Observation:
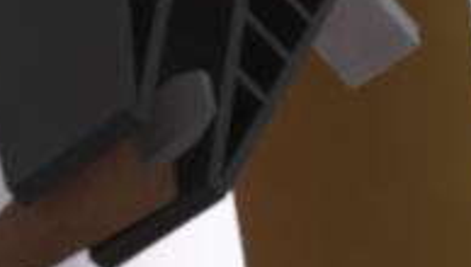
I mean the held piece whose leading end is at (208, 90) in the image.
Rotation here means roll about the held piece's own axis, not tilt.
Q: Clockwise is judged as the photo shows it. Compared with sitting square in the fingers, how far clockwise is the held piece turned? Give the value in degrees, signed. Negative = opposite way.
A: -9
